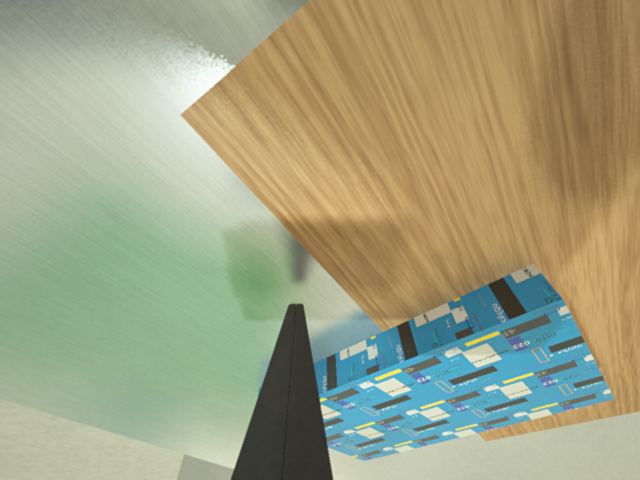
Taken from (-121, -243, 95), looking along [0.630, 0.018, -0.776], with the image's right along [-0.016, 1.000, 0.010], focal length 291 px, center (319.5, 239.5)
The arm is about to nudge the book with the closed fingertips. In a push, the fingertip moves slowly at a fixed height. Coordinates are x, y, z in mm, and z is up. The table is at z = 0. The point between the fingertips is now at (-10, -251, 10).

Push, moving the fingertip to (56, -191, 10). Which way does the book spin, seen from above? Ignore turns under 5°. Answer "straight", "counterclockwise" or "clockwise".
straight
